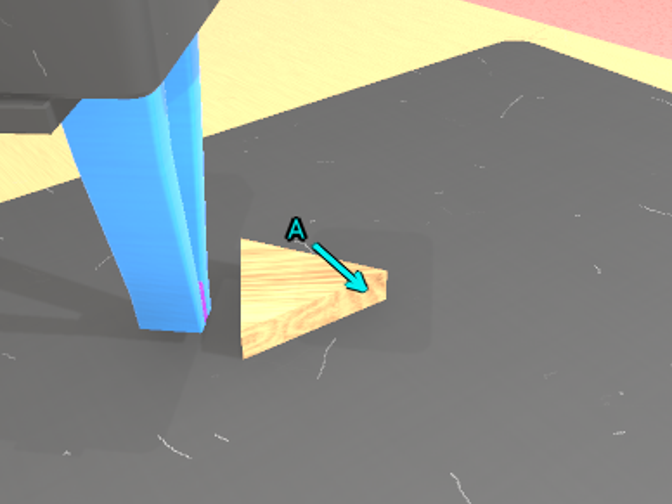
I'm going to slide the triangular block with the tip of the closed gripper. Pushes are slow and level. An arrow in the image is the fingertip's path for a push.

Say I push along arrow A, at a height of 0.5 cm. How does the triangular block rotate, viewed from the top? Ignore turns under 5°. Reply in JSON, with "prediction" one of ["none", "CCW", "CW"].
{"prediction": "CW"}
